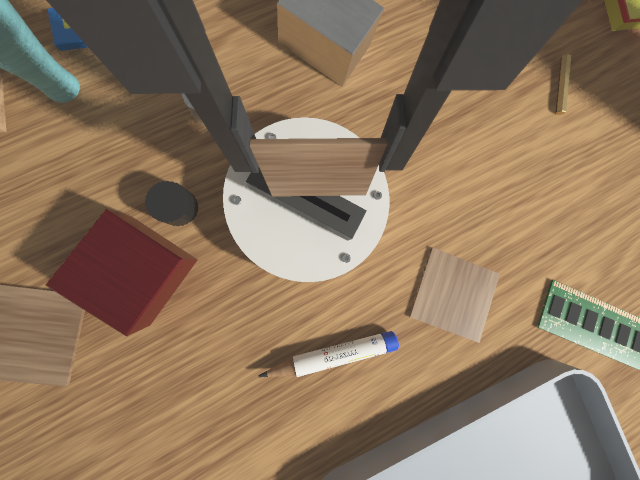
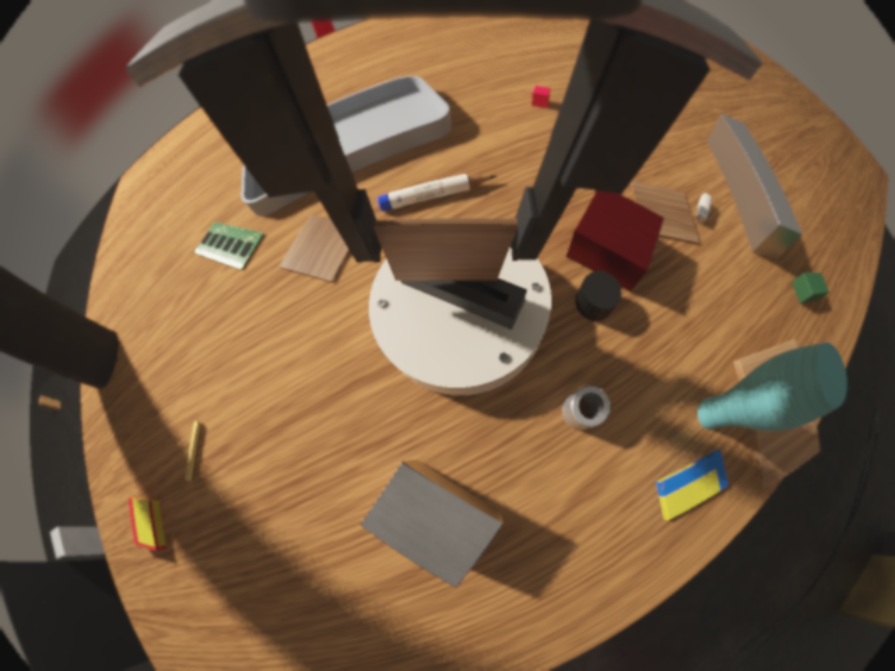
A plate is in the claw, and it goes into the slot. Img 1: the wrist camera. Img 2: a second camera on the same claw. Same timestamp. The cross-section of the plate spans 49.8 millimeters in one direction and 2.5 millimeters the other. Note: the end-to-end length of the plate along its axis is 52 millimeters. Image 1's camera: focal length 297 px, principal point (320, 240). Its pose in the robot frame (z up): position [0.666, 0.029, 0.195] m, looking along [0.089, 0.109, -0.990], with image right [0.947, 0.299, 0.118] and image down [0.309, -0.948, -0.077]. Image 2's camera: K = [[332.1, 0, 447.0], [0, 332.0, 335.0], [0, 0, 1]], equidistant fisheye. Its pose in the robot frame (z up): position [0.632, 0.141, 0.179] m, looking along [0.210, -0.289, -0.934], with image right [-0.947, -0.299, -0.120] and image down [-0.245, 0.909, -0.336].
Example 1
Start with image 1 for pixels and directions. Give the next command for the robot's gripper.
Swing the plate's upper end 7° right and 8° toward the bottom of the picture, pivoting on its leading end. Turn it 28° clockwise, as seen from its upper end. Move the plate 6.0 mm left and 0.8 mm toward the bottom of the picture. Then push it straight in.
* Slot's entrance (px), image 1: (307, 196)
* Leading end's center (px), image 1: (319, 193)
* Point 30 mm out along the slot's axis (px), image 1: (312, 181)
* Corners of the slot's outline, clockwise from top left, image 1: (266, 170), (350, 215), (347, 222), (263, 176)
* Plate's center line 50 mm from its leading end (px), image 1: (318, 144)
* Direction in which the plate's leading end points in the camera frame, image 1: [0.00, 0.21, 0.98]
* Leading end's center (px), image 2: (446, 278)
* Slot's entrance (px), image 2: (459, 279)
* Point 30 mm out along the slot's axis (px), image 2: (452, 244)
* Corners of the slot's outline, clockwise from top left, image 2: (416, 259), (509, 294), (505, 302), (412, 265)
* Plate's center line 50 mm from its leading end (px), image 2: (445, 224)
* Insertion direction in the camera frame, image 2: [0.12, 0.34, 0.93]
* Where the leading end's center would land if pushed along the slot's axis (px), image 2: (447, 281)
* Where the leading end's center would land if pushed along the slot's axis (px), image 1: (318, 195)
